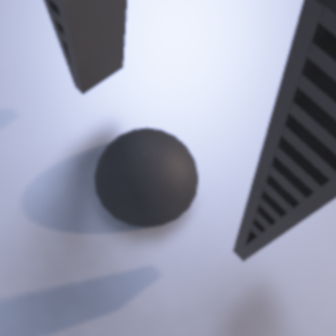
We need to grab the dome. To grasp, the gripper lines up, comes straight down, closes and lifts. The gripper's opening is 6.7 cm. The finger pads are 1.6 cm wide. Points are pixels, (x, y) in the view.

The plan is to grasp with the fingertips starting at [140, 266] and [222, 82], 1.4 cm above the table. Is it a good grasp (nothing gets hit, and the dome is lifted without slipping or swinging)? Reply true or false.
false
